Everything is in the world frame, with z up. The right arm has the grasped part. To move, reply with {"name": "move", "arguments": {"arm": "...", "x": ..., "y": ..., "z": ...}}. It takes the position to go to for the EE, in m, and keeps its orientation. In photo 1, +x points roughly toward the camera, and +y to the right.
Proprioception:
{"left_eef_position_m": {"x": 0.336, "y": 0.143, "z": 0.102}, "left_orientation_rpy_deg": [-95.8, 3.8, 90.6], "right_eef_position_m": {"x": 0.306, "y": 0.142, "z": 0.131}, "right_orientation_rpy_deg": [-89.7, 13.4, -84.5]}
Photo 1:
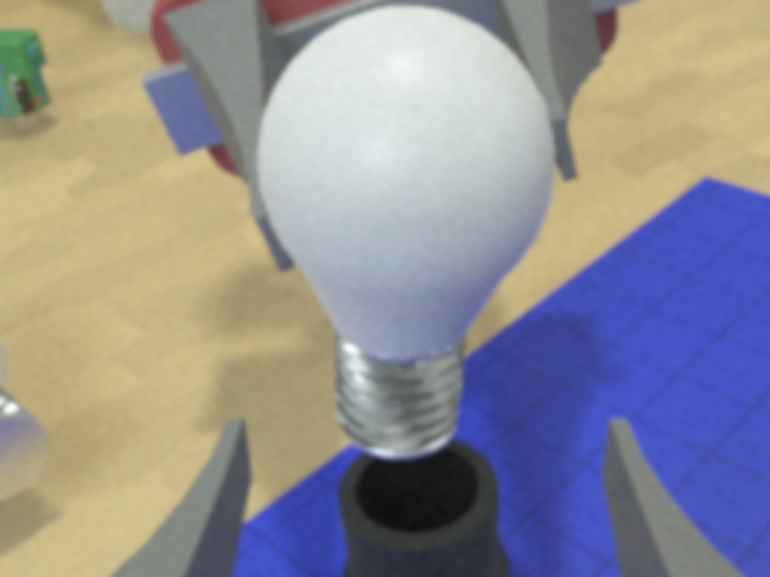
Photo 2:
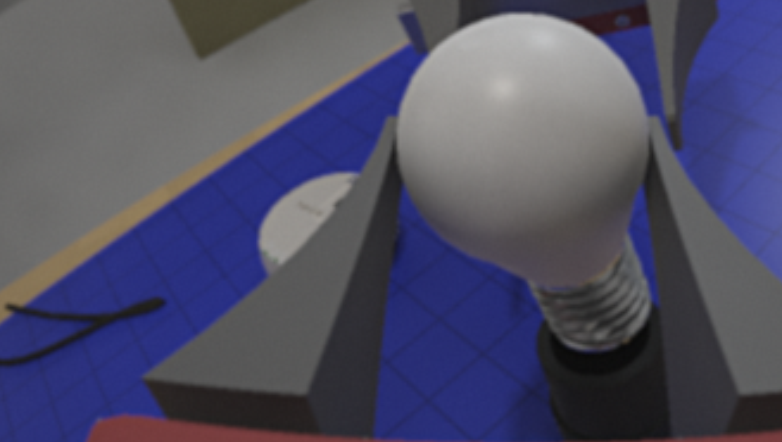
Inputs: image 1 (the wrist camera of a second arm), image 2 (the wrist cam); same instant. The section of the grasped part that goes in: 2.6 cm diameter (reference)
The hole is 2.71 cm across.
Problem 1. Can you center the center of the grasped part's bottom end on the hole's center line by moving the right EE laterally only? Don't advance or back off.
{"name": "move", "arguments": {"arm": "right", "x": 0.311, "y": 0.145, "z": 0.131}}
